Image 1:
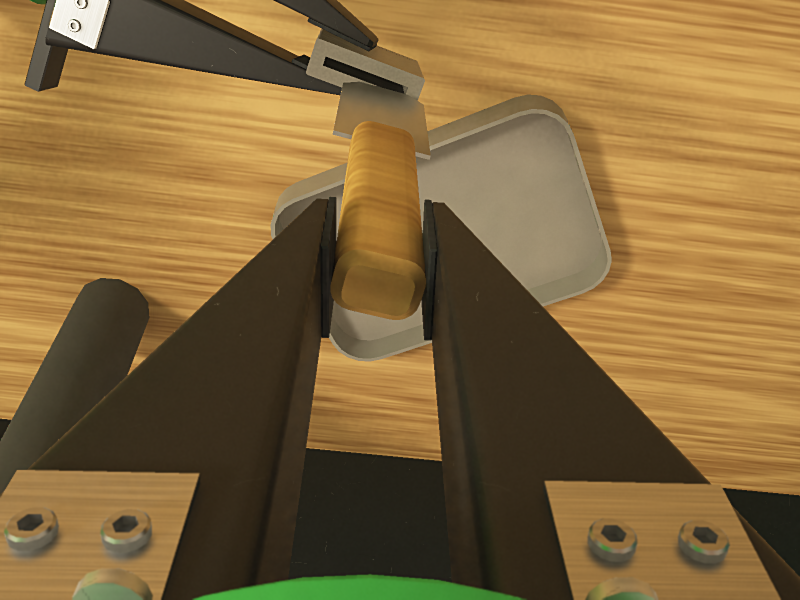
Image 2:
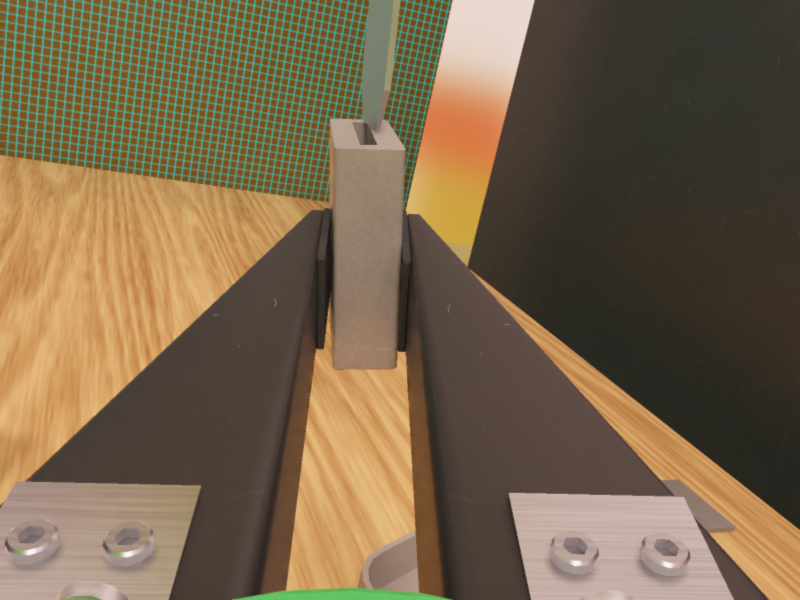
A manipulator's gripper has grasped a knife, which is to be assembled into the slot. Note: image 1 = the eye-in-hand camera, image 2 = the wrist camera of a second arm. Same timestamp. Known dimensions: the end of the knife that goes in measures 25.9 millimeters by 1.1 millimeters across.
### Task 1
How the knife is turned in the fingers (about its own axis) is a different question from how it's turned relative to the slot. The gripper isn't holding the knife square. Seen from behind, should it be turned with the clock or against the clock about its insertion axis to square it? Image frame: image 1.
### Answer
It should be turned against the clock.

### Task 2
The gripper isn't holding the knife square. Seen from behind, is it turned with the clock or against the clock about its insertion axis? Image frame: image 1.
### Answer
It's turned with the clock.

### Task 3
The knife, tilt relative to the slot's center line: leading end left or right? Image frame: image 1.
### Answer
right

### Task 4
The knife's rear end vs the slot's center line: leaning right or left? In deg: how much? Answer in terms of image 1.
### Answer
1.5° left

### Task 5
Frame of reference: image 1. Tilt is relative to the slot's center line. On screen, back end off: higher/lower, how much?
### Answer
Lower, 4.4°

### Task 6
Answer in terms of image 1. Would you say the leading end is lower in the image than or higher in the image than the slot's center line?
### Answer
lower

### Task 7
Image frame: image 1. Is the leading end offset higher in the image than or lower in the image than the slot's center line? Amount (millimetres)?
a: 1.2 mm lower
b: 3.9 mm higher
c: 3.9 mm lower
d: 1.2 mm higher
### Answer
c

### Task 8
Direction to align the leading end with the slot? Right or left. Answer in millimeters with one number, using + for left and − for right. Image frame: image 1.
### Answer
+5.5

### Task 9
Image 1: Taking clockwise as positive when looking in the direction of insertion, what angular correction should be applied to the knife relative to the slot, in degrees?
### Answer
5.2°

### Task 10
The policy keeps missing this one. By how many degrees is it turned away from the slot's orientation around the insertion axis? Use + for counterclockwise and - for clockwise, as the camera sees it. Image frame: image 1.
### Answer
5.2°
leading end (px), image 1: [383, 89]
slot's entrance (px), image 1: [365, 76]
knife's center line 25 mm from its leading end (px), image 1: [382, 110]
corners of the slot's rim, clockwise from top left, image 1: [325, 56], [408, 87], [404, 96], [322, 65]
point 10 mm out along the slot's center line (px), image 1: [365, 81]
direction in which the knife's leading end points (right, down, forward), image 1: [-0.01, -0.48, 0.88]
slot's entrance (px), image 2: [363, 132]
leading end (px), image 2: [370, 125]
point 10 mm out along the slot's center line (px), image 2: [365, 76]
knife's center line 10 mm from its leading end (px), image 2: [376, 72]
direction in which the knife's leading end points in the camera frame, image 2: [-0.12, 0.94, 0.33]
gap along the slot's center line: 0.3 mm
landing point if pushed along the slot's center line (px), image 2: [370, 127]
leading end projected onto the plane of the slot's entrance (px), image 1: [383, 88]

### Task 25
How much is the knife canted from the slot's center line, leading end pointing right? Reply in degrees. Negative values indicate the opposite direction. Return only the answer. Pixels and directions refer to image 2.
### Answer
-4.6

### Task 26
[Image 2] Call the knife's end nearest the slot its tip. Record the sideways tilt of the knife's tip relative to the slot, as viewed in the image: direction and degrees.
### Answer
Left, 4.6°
